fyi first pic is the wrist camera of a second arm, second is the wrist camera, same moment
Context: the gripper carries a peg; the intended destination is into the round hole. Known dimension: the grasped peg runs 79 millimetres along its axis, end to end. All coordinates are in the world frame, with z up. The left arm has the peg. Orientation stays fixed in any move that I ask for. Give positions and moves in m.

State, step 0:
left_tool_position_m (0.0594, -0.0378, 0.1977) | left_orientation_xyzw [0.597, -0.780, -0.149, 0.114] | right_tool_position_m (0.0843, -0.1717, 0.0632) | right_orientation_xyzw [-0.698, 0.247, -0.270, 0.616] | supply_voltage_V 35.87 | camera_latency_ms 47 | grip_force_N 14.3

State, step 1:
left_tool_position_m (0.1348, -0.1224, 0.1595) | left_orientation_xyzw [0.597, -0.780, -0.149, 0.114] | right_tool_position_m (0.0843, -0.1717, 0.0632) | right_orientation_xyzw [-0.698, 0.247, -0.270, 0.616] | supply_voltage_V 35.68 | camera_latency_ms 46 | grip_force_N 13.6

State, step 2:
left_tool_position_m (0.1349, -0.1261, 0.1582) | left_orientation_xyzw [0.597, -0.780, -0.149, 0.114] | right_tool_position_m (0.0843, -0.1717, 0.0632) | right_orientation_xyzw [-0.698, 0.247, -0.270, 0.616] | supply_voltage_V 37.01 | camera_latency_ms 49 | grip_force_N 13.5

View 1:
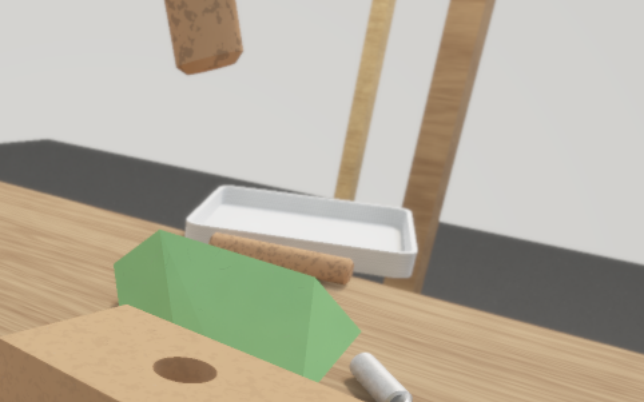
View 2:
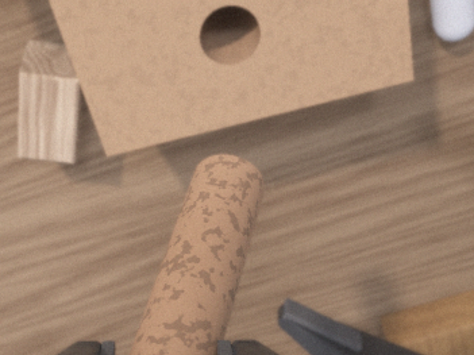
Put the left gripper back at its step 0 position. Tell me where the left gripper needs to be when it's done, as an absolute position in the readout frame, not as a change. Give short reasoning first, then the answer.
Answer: Now at (0.1349, -0.1261, 0.1582)
Move by (-0.0755, 0.0883, 0.0395)
x: 0.1349 - 0.0755 = 0.0594
y: -0.1261 + 0.0883 = -0.0378
z: 0.1582 + 0.0395 = 0.1977
Answer: (0.0594, -0.0378, 0.1977)

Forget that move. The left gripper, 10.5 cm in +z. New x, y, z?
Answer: (0.1349, -0.1261, 0.2632)
